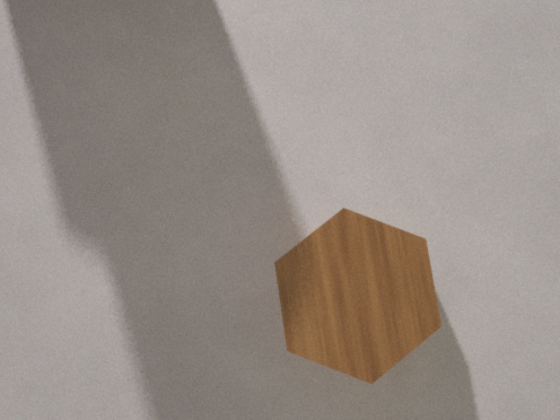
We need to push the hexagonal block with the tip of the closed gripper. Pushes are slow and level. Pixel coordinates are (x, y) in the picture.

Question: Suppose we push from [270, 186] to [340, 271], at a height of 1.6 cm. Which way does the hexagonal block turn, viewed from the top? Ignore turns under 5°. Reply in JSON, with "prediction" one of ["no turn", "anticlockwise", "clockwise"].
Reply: {"prediction": "no turn"}
